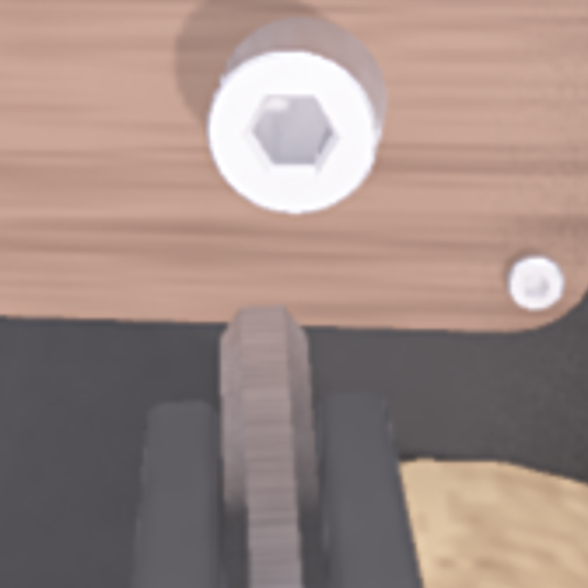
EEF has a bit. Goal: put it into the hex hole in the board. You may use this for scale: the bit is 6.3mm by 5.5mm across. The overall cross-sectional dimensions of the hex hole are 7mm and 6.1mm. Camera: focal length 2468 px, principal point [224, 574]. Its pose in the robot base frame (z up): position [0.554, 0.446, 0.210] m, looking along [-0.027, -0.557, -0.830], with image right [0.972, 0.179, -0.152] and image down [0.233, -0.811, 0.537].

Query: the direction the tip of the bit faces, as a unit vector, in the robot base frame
[-0.19, 0.08, -0.98]
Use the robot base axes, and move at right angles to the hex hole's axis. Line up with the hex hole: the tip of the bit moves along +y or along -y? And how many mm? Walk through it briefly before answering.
Move right ≈ -2.6 mm, along [1.00, -0.09, 0.00]
Move farther from the camera ≈ 0.4 mm, along [-0.09, -1.00, 0.00]
y: -2.6 × -0.09 + 0.4 × -1.0 = -0.2 mm
Answer: 0.2 mm -y
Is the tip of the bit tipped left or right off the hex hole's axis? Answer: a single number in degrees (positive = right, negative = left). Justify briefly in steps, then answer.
Tip at [263, 334]
20 mm back along its center line: [271, 503]
If it were straight, that would be at [221, 473]
The difference has a component of 58.0 px right
At about 15.11 px/mm, that's 58.0 / 15.11 = 3.8 mm
Its tail end leans asin(3.8 / 20) = 11° that way, so its tip points left
Answer: -11
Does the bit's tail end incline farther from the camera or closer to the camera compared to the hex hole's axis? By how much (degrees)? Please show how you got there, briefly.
Tip at [263, 334]
20 mm back along its center line: [271, 503]
If it were straight, that would be at [221, 473]
The difference has a component of 16.8 px farther from the camera
At about 12.85 px/mm, that's 16.8 / 12.85 = 1.3 mm
Its tail end leans asin(1.3 / 20) = 4° that way, so its tip points closer to the camera
Answer: 4° farther
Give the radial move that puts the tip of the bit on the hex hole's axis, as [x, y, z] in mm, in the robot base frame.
[-2.7, -0.2, 0.0]
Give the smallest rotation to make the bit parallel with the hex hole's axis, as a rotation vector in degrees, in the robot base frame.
[-5, -11, 0]
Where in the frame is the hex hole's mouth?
[291, 136]
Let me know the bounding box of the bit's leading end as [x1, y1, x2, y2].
[222, 302, 303, 366]
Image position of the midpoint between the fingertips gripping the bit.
[271, 485]
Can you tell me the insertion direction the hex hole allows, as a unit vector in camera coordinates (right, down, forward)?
[0.15, -0.54, 0.83]
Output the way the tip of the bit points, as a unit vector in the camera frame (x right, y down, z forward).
[-0.02, -0.64, 0.77]
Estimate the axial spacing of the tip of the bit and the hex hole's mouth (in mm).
36.0
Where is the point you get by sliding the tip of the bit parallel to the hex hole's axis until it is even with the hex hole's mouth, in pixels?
[321, 141]
